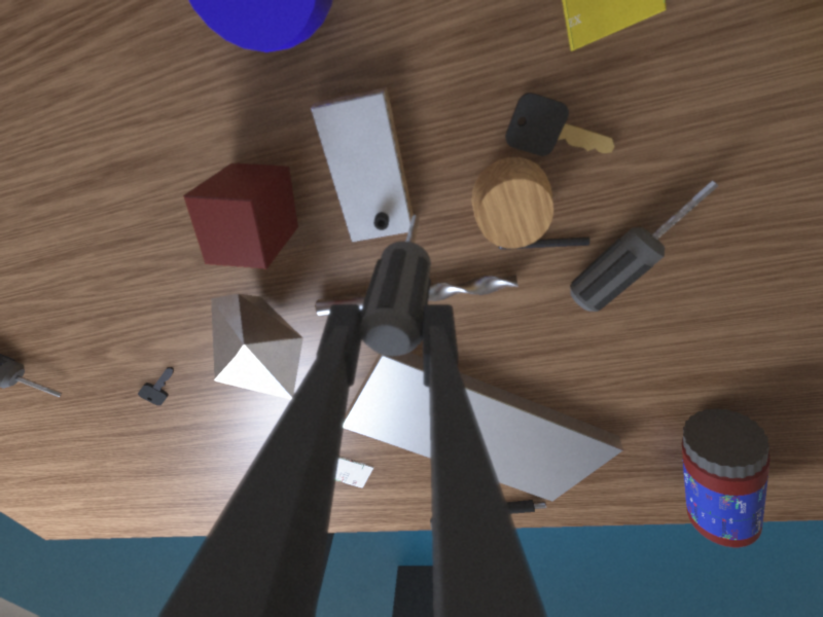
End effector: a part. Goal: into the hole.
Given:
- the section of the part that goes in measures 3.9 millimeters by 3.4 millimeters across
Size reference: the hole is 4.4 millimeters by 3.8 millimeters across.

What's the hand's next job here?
Tilt the part's rear end 5° to the right and 7° nearer to the camera, pivoting on its tip. Roll it 11° anticlockwise, as seen from its rear end. Shift the part 16 mm to the left and 8 mm further from the camera. Then push it straight in.

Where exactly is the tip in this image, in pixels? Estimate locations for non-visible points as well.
[415, 218]

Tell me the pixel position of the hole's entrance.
[381, 223]

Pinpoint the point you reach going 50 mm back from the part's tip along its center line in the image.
[400, 285]

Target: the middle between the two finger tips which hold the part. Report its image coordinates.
[392, 320]

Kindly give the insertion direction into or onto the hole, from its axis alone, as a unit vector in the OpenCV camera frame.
[0.01, -0.58, 0.81]

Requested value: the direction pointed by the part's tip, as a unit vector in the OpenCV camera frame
[0.12, -0.67, 0.73]

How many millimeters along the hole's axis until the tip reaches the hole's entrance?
8 mm

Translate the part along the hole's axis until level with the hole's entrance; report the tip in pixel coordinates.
[415, 211]

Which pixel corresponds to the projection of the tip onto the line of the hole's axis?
[379, 230]
